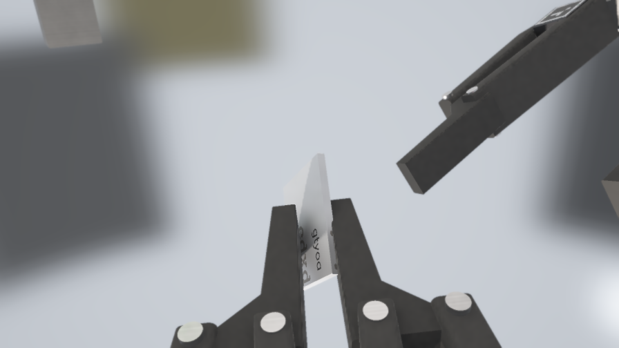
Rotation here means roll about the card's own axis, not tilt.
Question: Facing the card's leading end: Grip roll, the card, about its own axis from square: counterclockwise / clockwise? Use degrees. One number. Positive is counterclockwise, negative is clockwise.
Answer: +28

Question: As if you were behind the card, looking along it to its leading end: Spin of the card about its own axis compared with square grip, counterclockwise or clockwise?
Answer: clockwise

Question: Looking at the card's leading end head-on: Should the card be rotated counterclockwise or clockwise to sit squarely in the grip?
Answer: clockwise

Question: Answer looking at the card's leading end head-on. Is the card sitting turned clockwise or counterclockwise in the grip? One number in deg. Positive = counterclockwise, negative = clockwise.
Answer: +28
